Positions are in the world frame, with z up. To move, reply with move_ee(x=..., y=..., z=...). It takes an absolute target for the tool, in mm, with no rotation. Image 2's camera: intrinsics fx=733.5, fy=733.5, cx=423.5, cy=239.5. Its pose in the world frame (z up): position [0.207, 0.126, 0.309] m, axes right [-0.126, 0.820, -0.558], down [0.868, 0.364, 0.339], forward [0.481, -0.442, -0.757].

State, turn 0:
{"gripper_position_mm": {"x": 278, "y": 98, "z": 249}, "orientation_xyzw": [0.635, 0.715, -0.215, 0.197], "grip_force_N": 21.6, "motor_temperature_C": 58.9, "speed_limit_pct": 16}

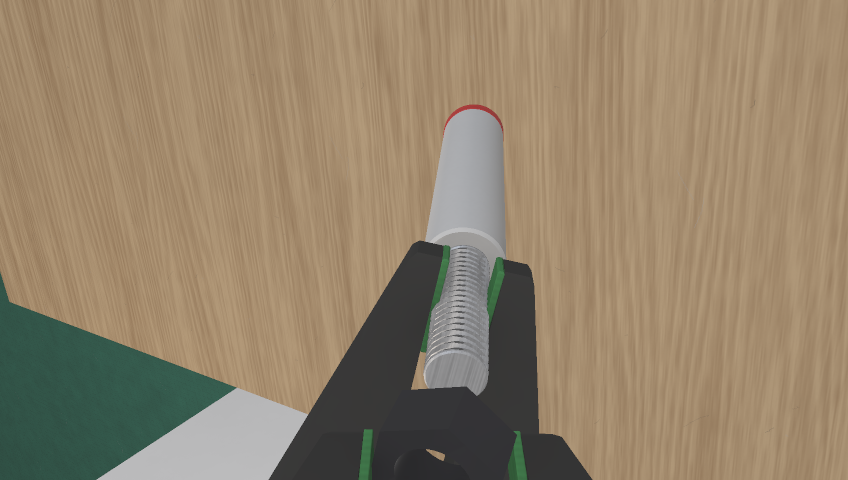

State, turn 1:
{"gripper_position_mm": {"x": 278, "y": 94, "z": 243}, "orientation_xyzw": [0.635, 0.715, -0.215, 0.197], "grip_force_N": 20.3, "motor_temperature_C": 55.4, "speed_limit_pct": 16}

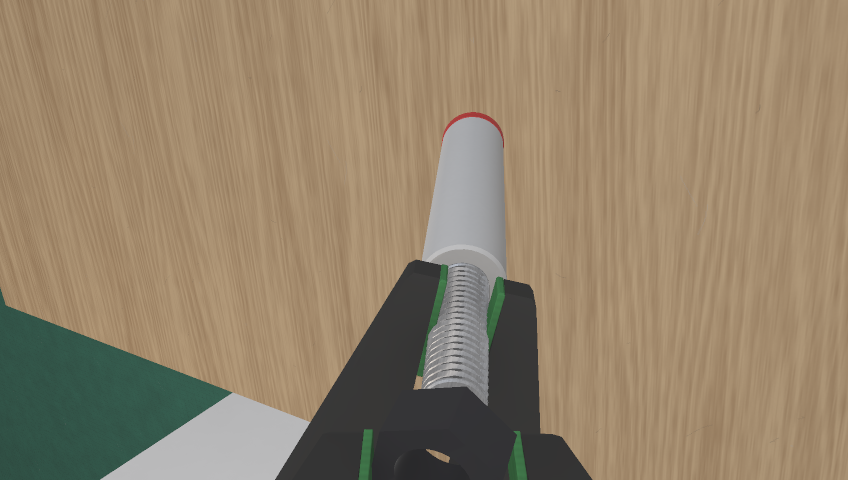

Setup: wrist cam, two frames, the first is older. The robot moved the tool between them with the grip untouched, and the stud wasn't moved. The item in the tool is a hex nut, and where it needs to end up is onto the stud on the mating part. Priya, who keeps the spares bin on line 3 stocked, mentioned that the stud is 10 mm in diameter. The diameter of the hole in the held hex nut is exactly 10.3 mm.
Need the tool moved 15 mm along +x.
move_ee(x=293, y=94, z=243)
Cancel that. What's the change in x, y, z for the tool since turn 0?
{"x": 0, "y": -4, "z": -6}
